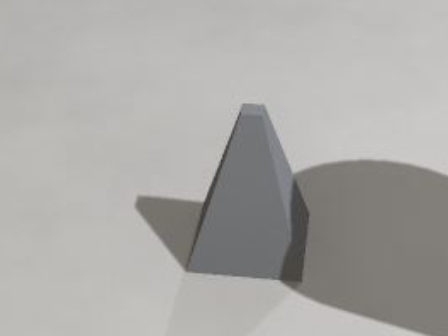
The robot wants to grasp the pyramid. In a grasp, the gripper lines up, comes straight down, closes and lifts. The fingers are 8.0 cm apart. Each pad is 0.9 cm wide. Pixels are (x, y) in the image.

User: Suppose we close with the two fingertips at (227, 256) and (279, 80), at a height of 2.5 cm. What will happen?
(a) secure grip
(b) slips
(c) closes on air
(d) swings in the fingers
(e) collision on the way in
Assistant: a
